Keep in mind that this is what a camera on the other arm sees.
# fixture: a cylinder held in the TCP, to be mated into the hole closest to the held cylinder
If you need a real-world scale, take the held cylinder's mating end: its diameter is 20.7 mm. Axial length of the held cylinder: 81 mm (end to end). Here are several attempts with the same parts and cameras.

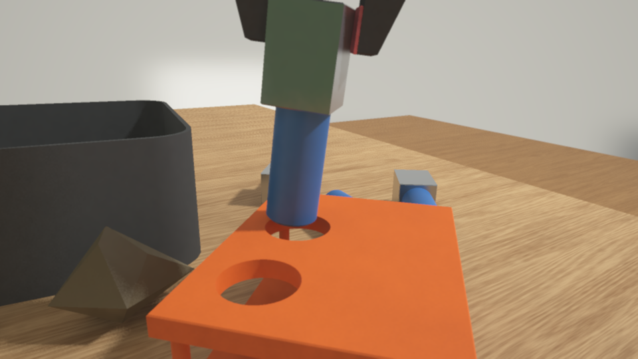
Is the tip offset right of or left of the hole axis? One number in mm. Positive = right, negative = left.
-3
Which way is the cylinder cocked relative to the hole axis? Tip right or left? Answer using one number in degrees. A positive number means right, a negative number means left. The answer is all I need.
-6
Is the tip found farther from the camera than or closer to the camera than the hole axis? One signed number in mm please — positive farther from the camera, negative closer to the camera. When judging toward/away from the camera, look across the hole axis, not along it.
+7
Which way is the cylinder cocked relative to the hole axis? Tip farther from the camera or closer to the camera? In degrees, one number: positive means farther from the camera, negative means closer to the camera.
+2
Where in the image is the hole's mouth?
(297, 226)
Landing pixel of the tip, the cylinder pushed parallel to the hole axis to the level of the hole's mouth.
(291, 219)
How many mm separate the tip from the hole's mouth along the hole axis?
1 mm

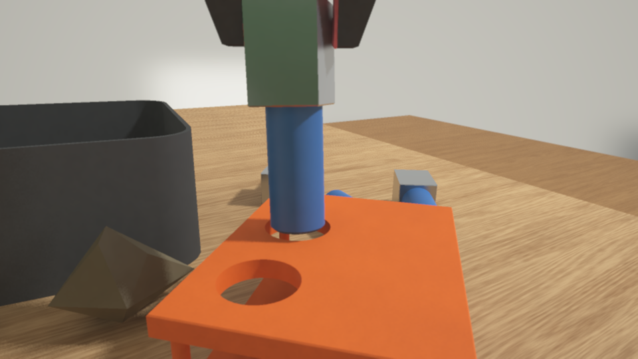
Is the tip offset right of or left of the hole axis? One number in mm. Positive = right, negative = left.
0
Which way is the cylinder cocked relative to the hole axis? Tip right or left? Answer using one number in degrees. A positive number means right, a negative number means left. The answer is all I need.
+2
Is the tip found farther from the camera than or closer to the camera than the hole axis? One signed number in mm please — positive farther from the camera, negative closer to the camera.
-4
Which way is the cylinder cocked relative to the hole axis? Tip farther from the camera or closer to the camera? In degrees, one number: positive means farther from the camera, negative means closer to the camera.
-6
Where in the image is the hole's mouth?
(297, 226)
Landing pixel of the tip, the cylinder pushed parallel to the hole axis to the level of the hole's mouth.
(297, 230)
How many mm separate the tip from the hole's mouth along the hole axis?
2 mm

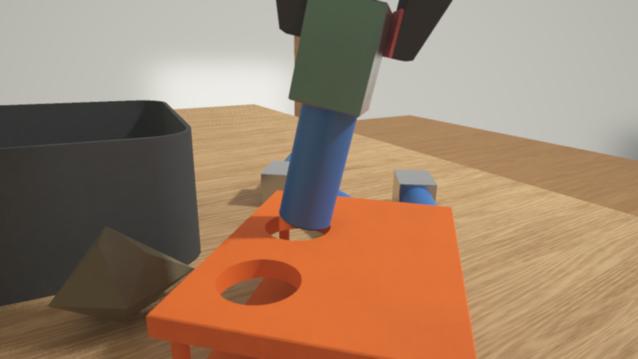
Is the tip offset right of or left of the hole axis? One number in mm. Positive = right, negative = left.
+2
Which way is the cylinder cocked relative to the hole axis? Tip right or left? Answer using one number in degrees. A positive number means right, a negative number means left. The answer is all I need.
-12
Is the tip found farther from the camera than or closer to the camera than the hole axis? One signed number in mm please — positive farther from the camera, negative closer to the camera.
0
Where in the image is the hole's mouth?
(297, 226)
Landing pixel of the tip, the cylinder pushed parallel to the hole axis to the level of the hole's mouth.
(304, 226)
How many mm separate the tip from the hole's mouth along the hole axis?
3 mm

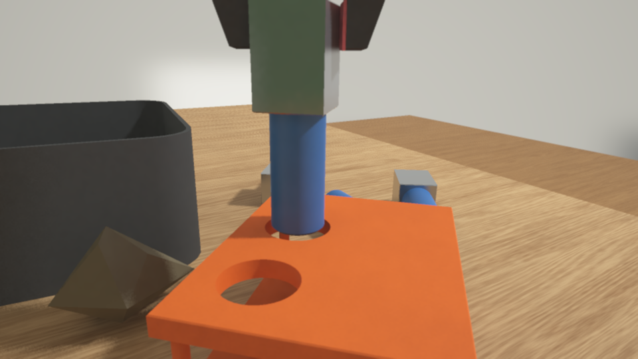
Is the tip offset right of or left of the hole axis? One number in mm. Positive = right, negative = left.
0
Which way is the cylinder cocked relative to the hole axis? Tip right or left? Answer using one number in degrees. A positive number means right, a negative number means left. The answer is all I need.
0
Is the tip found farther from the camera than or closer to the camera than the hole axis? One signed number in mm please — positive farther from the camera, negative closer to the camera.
0
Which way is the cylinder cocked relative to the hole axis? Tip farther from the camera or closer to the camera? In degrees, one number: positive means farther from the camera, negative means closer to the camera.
0
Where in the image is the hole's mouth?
(297, 226)
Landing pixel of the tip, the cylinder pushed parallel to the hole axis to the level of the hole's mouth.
(297, 226)
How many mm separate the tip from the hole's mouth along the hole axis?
0 mm

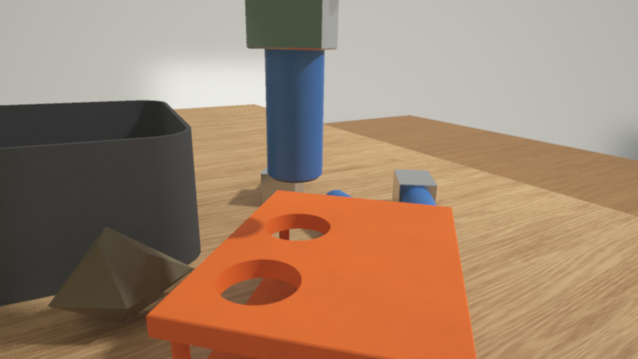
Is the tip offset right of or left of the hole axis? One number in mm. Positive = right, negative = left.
-1
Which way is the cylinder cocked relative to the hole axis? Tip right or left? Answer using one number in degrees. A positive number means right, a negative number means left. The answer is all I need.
0
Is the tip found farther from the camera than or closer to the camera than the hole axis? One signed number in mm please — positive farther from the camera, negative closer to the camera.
0
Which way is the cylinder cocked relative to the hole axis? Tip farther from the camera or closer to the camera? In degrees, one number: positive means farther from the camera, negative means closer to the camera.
0
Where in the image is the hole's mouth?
(297, 226)
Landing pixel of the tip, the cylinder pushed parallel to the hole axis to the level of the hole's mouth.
(295, 226)
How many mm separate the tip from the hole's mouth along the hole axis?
21 mm

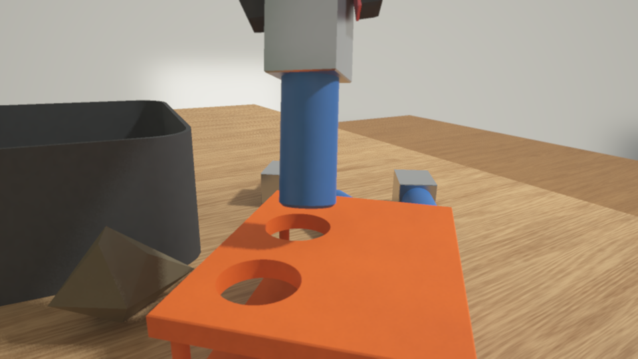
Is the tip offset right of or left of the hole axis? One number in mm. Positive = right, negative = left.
+4
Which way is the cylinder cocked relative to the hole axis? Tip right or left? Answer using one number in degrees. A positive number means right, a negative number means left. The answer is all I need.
-1
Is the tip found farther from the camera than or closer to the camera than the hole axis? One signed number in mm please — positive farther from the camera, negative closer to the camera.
-10
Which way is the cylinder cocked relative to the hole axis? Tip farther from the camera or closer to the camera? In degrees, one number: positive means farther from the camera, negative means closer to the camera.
-14
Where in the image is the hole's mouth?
(297, 226)
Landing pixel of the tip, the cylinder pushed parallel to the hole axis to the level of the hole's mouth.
(307, 237)
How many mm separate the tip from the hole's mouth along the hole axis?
13 mm

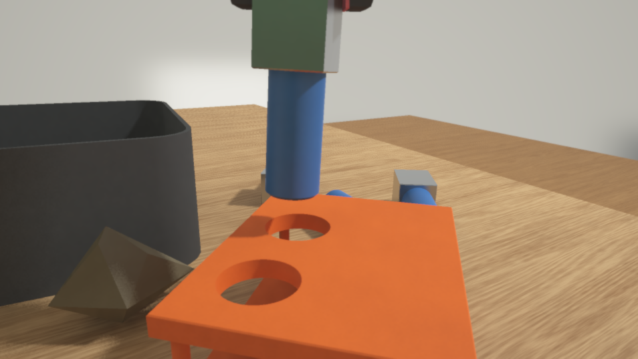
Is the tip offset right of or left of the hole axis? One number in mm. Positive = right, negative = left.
-2
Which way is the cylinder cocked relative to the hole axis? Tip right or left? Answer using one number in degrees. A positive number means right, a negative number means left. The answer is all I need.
-3
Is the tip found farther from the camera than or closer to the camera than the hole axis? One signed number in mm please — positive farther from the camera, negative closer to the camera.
+1
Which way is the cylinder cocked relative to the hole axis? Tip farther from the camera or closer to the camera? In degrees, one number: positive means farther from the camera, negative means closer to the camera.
-2
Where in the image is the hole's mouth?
(297, 226)
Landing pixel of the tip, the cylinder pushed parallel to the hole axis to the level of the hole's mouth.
(292, 225)
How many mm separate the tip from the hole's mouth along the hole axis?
14 mm

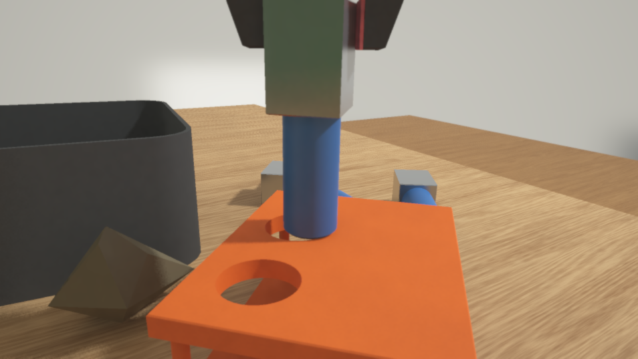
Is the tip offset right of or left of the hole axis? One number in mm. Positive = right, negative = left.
+5
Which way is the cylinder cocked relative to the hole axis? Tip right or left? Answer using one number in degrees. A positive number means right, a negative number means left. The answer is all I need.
0
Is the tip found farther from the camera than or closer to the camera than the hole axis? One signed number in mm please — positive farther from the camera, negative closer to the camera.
-3
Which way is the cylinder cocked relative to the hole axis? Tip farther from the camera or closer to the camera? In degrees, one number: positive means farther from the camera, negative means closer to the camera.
+2
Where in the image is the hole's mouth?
(297, 226)
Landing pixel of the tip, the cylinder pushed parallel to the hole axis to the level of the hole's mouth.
(310, 229)
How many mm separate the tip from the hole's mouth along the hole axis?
0 mm
